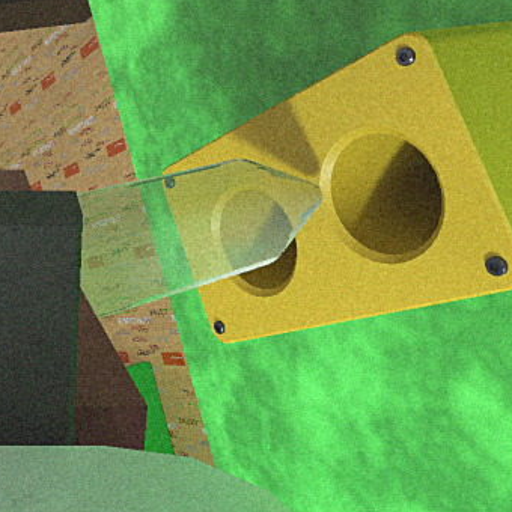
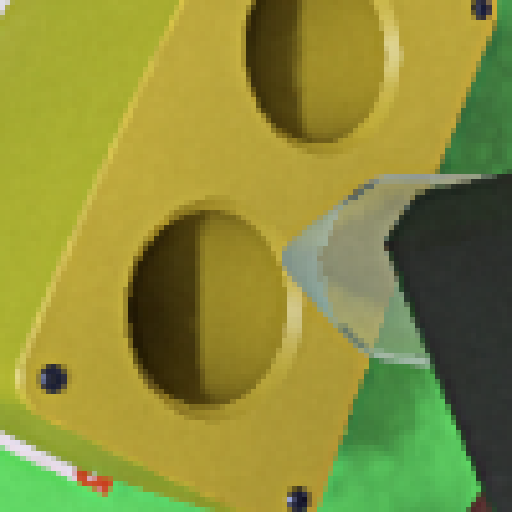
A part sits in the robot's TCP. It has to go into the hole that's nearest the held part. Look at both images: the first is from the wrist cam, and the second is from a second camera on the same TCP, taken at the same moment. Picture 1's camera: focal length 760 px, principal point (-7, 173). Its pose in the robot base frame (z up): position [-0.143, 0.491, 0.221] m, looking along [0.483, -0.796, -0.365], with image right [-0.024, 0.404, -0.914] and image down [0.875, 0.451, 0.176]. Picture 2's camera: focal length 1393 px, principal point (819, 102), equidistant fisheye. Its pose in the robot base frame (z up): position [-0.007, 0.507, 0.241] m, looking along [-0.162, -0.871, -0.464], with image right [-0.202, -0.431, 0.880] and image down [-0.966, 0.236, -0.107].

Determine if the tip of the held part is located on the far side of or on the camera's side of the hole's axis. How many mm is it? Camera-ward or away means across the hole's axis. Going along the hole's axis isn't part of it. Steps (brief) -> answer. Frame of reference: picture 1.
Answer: Picture 1: tip at (311, 194), hole at (377, 195)
Picture 2: tip at (299, 258), hole at (217, 309)
Let g be the gap along the axis, d the offset away from picture 1's camera, and s the offset downward in picture 1
s ≈ -3.9 mm
In picture 1 it looks 14.3 mm out along the axis: 0.62 g + 0.78 d + 0.01 s = 14.3
In picture 2 it looks -9.1 mm across the axis (down is positive): -0.9 d - 0.43 s = -9.1
Solving: g = 8.1 mm, d = 12.0 mm
Answer: 12.0 mm to the far side

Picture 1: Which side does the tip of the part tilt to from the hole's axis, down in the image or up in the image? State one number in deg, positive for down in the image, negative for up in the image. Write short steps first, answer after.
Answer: Tip at (311, 194)
50 mm back along its center line: (161, 235)
If it were straight, that would be at (154, 231)
The difference has a component of 5.5 px down in the image
At about 4.5 px/mm, that's 5.5 / 4.5 = 1.2 mm
Its rear end leans asin(1.2 / 50) = 1° that way, so its tip points up in the image
Answer: -1

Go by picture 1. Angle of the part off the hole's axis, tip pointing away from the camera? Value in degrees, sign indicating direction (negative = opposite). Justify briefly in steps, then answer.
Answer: If it were straight, the part would be seen about 42° from end-on
It's seen about 40° from end-on
Its rear end leans 42 - 40 = 2° towards the camera, so its tip points away from the camera
Answer: 2
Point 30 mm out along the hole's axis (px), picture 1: (288, 217)
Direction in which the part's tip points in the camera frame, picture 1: [0.87, -0.17, 0.47]
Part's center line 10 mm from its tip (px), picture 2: (338, 262)
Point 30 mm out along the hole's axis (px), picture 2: (343, 323)
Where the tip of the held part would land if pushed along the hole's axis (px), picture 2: (268, 256)
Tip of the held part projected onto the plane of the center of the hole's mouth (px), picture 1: (333, 189)

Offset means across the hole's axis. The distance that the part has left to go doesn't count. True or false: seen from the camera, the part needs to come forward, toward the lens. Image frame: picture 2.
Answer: True

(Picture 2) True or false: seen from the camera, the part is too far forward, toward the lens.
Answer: False
